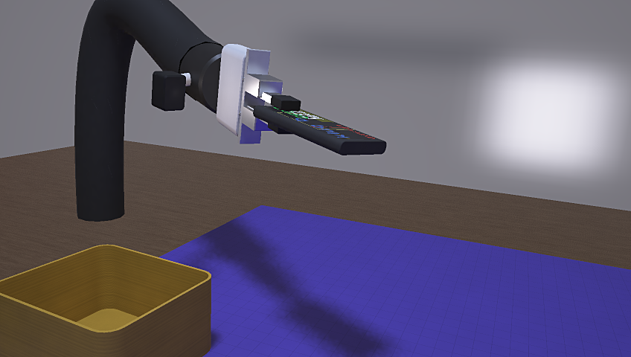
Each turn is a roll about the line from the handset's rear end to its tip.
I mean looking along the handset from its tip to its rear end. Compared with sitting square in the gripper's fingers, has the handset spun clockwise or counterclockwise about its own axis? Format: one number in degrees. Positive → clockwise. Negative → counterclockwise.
4
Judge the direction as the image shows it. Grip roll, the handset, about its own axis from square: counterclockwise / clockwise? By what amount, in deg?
Clockwise, 4°
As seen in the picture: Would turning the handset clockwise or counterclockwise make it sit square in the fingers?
Counterclockwise
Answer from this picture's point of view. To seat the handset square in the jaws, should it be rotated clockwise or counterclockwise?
Counterclockwise
